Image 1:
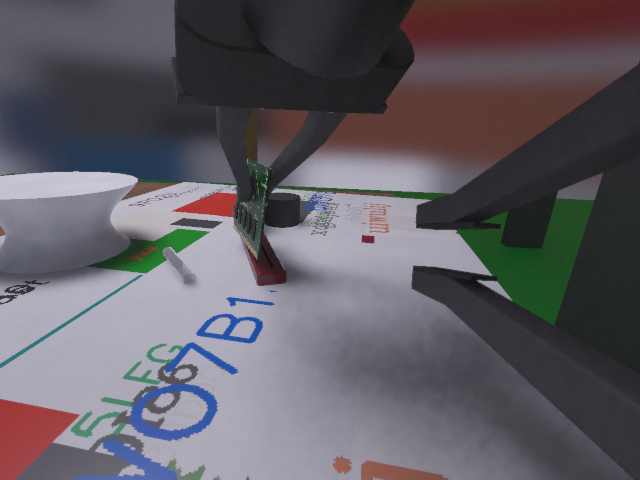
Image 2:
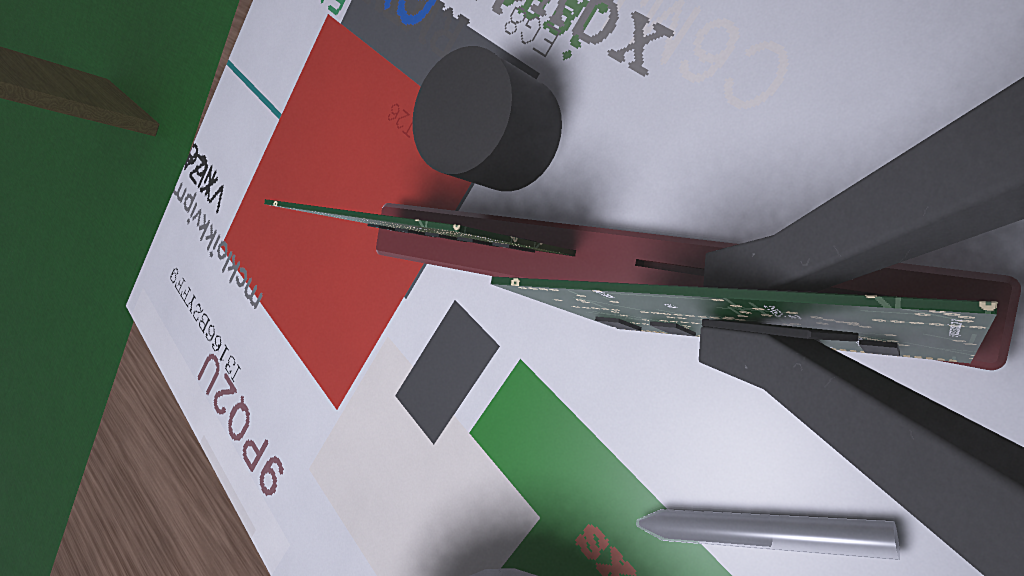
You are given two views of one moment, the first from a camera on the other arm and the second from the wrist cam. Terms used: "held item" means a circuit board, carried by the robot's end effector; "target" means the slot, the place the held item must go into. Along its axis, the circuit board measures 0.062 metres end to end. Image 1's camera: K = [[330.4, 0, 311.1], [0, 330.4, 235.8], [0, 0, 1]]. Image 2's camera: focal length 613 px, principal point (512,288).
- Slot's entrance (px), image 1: (262,247)
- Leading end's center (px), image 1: (244,241)
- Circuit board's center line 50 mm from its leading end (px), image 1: (252,177)
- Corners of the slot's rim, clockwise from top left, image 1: (254,233), (256,233), (273,267), (270,267)
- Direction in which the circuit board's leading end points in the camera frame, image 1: [-0.17, 0.95, 0.26]
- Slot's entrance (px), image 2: (780,283)
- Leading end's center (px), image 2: (767,340)
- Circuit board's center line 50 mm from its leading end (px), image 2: (707,303)
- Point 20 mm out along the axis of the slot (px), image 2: (762,278)
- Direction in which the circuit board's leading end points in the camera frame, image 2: [0.55, 0.20, 0.81]
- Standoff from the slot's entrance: 6.7 mm
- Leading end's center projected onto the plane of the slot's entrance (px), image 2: (773,340)
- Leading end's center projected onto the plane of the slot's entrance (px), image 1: (244,249)
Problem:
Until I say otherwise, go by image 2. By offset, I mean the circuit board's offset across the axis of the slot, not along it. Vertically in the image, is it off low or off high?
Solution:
Low
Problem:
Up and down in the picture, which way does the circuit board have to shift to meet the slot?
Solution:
Up
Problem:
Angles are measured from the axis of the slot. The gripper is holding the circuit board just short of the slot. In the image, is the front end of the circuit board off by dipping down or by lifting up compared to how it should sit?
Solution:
down
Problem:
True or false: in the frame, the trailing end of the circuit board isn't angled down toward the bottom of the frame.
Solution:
True
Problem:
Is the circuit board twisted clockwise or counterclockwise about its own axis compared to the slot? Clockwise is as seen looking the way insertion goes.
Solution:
Counterclockwise
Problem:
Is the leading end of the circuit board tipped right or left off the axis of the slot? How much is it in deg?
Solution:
Left, 0.8°
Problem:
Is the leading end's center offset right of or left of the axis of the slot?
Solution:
Left
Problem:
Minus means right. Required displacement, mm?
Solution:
-2.0 mm
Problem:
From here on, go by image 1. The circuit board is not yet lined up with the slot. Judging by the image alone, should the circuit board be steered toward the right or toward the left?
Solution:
Toward the right
